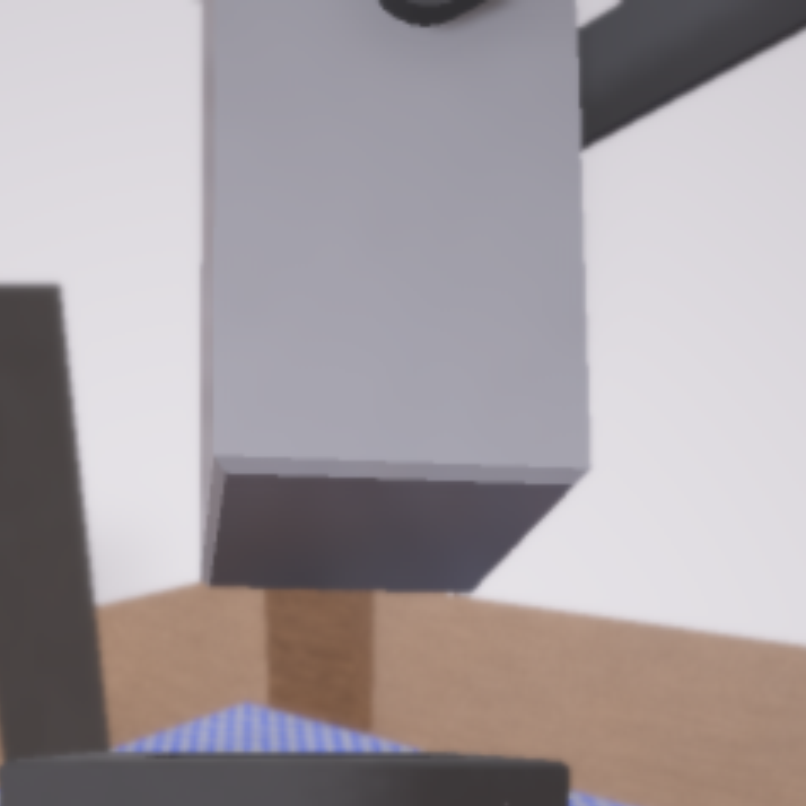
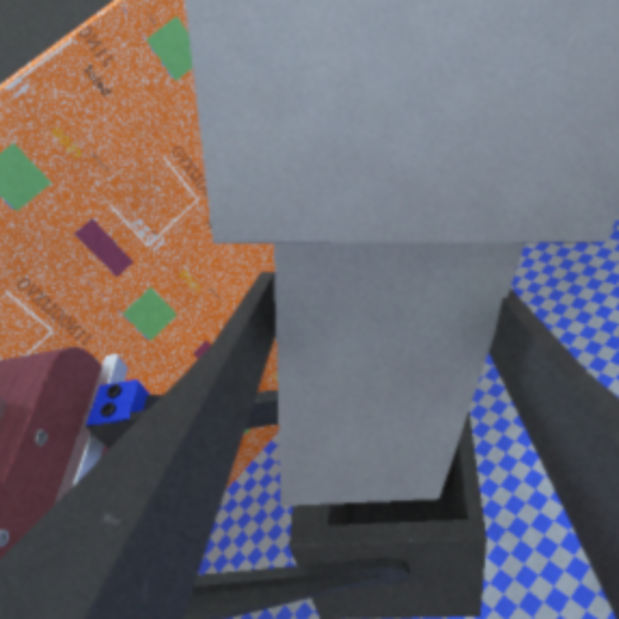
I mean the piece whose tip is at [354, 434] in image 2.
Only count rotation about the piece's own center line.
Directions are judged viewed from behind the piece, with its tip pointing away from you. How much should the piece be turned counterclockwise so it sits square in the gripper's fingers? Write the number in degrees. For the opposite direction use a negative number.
-4.4
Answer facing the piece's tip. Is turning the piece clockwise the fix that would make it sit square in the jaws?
No
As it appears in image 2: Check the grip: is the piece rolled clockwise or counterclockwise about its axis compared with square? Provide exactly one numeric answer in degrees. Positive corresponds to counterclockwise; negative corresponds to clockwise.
+4.4
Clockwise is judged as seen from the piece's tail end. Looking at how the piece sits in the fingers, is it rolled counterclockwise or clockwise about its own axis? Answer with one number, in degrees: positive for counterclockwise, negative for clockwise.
+4.4
